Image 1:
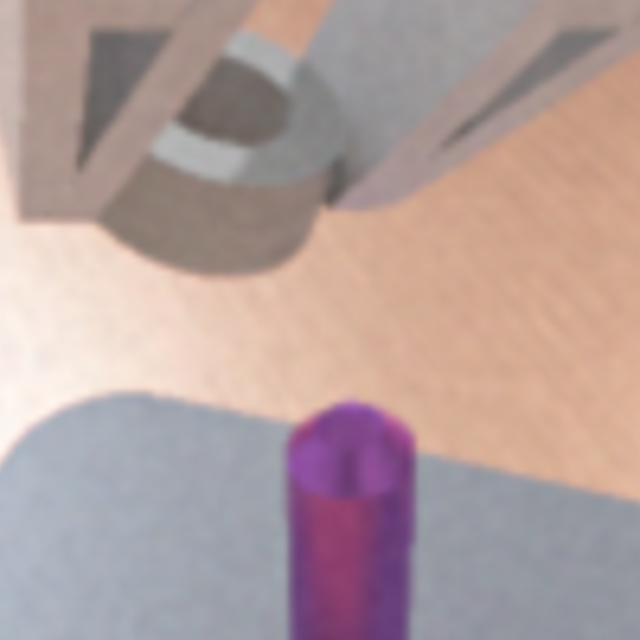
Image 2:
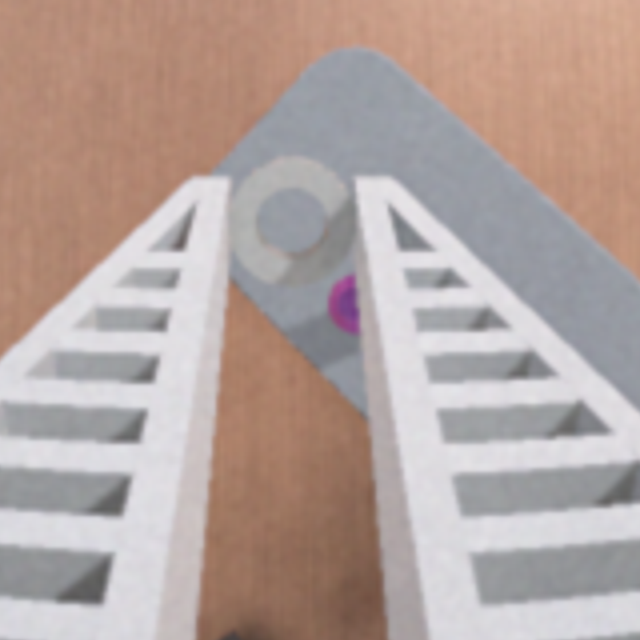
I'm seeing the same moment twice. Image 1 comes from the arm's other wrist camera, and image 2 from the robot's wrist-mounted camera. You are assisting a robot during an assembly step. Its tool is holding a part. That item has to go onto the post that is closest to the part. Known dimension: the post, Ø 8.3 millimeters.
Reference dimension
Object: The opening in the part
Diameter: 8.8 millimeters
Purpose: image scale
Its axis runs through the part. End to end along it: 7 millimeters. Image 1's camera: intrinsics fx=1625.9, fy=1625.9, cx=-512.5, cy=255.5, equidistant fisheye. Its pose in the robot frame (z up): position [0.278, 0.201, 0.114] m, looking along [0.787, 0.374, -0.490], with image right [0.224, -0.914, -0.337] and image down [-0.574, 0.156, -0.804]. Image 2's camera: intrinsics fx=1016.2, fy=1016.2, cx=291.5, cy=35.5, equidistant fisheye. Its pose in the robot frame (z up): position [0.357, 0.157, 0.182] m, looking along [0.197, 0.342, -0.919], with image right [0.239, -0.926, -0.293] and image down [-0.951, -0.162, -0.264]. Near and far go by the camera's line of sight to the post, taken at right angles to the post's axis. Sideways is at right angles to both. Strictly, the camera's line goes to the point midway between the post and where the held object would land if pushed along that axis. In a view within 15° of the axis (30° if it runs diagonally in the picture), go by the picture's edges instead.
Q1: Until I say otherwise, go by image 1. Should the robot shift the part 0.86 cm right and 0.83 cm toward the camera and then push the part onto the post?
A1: No. Swing the part's tail end 20.0° left and 5.6° away from the camera, pivoting on its leading end. Then make that move, and push it straight on.
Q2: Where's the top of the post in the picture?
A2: x=350, y=425
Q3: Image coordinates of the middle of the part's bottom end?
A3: x=191, y=192
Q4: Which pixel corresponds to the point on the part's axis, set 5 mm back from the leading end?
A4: x=211, y=126
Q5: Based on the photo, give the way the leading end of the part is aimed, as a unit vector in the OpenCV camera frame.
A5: [0.04, 0.73, 0.68]
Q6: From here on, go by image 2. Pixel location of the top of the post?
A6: x=353, y=303
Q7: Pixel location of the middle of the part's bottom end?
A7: x=292, y=217
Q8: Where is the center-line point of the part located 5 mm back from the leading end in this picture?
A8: x=292, y=222
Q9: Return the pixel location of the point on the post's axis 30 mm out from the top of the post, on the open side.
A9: x=287, y=300
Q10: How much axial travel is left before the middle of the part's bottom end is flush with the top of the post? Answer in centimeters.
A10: 1.19 cm
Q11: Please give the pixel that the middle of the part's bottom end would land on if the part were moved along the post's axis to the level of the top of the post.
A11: x=317, y=226
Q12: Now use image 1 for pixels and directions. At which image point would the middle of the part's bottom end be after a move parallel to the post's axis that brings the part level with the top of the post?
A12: x=209, y=347
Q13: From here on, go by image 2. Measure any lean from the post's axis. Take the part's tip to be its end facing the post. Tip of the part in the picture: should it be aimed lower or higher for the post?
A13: lower
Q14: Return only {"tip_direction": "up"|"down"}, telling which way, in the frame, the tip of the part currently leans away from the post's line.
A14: {"tip_direction": "up"}
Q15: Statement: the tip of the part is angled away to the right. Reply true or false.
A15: false
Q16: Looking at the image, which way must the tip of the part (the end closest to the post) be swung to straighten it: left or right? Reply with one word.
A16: right
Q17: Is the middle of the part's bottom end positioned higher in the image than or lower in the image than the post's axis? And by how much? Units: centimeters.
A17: Higher, 1.08 cm
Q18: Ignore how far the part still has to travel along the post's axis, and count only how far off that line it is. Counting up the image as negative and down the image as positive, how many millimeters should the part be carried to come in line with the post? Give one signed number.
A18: +10.8 mm
